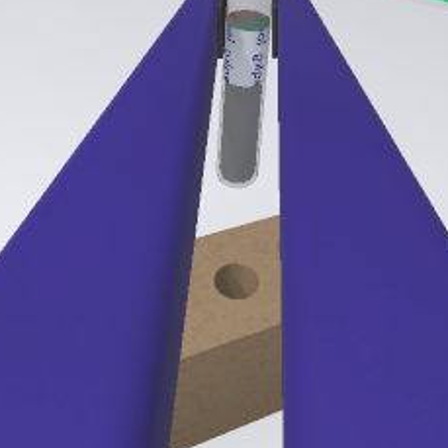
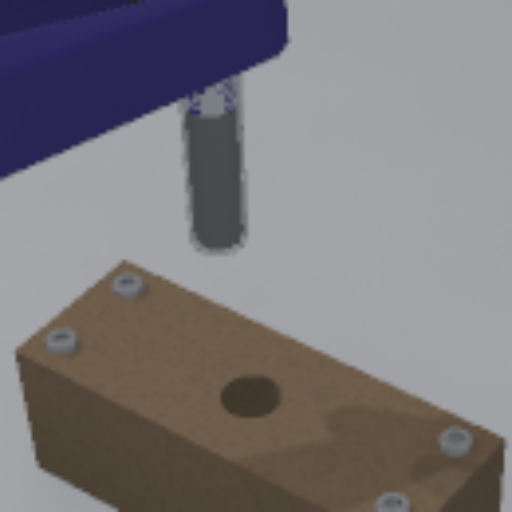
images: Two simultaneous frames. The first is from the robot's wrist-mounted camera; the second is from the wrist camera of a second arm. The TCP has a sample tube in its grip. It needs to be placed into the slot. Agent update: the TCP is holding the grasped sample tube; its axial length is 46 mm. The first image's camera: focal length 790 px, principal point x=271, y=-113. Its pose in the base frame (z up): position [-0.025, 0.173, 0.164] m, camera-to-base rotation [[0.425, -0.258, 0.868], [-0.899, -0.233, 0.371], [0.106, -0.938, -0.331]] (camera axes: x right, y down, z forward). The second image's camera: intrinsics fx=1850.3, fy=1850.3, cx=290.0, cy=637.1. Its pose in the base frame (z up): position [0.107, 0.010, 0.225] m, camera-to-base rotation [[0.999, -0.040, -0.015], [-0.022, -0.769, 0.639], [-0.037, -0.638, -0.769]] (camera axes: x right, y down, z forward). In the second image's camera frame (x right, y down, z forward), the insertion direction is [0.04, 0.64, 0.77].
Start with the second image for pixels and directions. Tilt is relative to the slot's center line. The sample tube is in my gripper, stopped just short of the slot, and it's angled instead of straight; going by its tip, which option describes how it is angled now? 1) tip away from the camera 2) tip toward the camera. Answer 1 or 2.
2
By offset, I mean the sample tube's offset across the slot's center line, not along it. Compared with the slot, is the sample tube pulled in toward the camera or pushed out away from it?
Pushed out
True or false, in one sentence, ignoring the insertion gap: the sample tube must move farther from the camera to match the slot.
False, it must not move farther from the camera.
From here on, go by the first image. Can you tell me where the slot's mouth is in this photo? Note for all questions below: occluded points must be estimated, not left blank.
x=236, y=281
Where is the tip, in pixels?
x=236, y=175
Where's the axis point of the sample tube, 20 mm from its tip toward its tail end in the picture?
x=243, y=88
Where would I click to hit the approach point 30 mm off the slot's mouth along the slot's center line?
x=249, y=167
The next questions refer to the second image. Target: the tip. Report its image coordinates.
x=219, y=240
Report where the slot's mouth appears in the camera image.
x=251, y=396
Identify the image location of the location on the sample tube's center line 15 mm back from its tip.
x=213, y=151
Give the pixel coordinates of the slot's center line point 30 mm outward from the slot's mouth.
x=240, y=242
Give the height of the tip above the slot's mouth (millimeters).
29.4 mm
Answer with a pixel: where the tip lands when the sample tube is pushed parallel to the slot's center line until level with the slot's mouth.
x=231, y=391
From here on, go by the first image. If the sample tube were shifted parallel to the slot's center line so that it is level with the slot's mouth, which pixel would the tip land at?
x=224, y=288
